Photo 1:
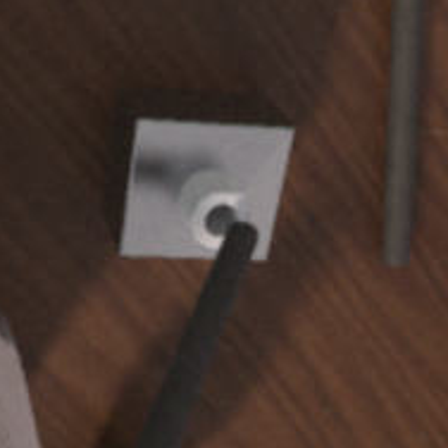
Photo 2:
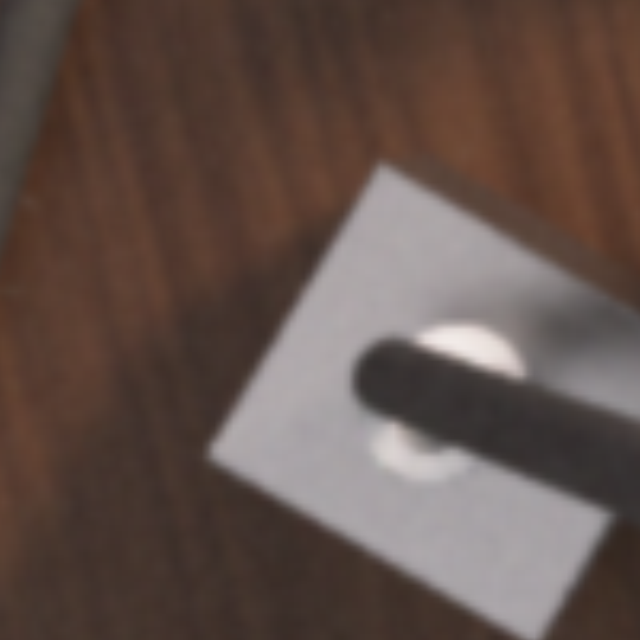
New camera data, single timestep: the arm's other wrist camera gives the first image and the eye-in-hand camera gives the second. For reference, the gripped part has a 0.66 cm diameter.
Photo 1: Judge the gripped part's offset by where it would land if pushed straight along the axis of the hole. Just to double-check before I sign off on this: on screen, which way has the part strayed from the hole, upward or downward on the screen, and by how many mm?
Downward, 2 mm

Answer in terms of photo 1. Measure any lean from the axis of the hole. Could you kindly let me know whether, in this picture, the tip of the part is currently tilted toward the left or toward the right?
The tip is tilted toward the right.

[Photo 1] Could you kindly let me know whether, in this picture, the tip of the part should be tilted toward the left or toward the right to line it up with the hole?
The tip should be tilted toward the left.

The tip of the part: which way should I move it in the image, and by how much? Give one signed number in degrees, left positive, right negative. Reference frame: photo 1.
27°

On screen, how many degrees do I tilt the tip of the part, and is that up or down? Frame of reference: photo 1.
11°, down

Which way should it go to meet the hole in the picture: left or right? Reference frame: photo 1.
Left

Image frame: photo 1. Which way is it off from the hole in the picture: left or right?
Right

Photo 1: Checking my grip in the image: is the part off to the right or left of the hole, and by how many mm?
Right, 4 mm
